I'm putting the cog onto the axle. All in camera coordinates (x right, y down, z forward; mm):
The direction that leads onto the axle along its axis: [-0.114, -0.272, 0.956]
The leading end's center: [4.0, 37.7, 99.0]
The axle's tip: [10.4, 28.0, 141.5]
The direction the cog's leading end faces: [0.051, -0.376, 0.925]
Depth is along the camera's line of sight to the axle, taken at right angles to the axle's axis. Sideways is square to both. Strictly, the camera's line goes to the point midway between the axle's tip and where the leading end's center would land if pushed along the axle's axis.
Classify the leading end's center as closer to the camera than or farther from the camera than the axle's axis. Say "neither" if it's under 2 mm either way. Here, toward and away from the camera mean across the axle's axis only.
Closer
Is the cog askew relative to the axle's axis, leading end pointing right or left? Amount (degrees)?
Right, 10.9°
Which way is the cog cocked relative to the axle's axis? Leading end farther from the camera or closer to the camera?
Closer
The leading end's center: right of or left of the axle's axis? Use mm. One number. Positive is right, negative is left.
-10
